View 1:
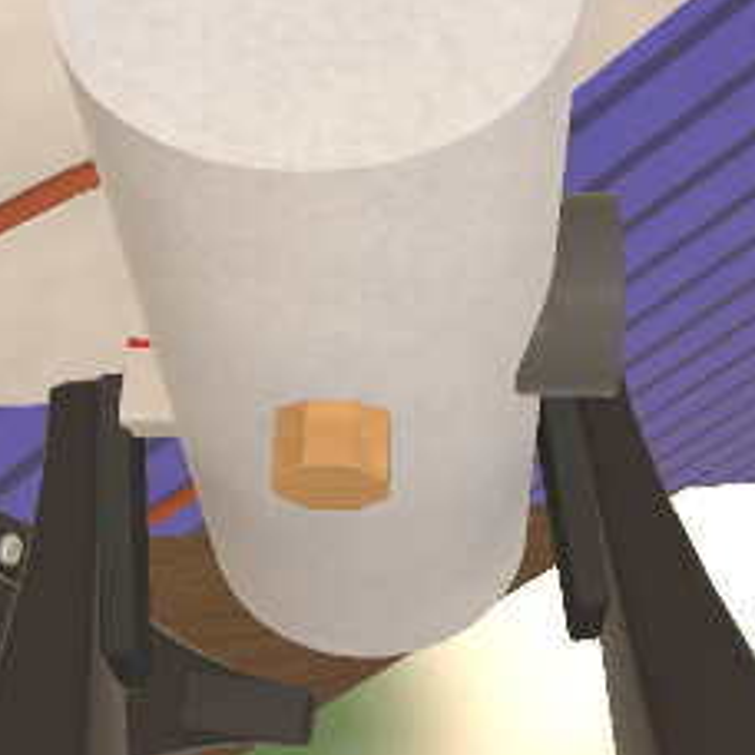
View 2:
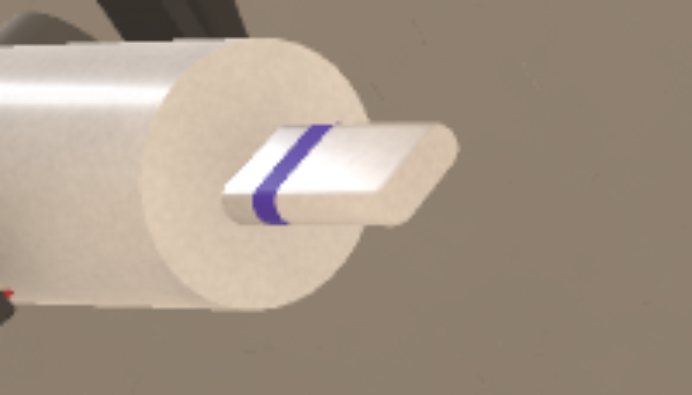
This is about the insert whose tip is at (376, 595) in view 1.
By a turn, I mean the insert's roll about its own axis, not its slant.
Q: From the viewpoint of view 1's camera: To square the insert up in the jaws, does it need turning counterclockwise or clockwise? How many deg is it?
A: 8 deg counterclockwise
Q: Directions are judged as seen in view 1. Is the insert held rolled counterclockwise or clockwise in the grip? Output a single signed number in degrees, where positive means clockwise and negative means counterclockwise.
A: 8
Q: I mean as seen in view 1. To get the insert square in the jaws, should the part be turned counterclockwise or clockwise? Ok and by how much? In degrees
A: 8 deg counterclockwise
